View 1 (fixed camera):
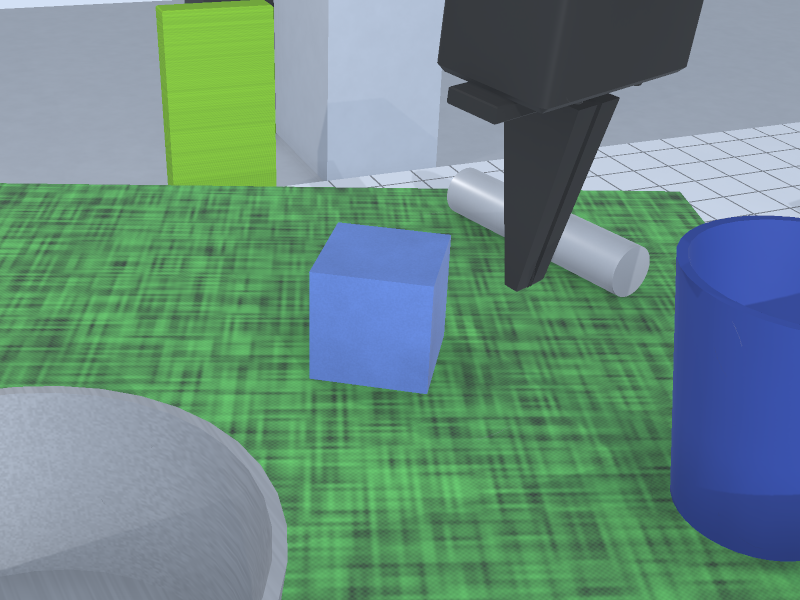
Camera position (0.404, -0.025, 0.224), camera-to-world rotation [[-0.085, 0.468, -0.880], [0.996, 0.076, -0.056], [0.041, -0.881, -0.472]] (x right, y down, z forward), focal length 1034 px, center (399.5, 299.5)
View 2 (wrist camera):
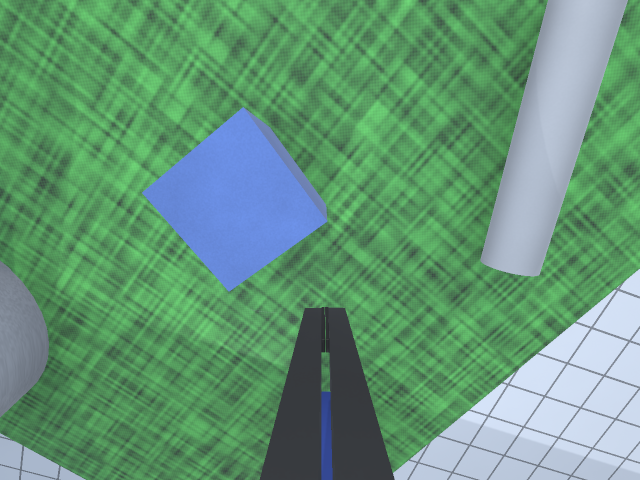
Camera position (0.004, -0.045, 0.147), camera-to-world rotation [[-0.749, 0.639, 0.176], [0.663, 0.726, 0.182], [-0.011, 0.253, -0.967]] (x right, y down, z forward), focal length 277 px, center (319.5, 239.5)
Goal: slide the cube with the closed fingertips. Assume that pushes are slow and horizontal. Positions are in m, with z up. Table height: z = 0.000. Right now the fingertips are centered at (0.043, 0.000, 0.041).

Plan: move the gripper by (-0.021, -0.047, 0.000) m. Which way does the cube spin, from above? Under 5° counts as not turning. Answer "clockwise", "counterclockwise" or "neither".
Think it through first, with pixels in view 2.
The push goes from (324, 312) to (284, 195).
In view 2, it goes mostly up.
The center of mass is at (251, 199). Projected to the push's height, it's at (240, 204).
The push's line passes right of the center of mass.
Pushing up, right of the center of mass, turns it counterclockwise.
Answer: counterclockwise

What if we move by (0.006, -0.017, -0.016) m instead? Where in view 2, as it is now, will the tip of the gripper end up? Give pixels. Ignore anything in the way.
(291, 279)

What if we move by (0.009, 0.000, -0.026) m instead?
(311, 297)

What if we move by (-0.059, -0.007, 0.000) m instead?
(428, 208)

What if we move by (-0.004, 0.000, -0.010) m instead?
(331, 296)

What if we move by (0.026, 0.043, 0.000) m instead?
(343, 406)

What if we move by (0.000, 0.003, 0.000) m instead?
(329, 316)
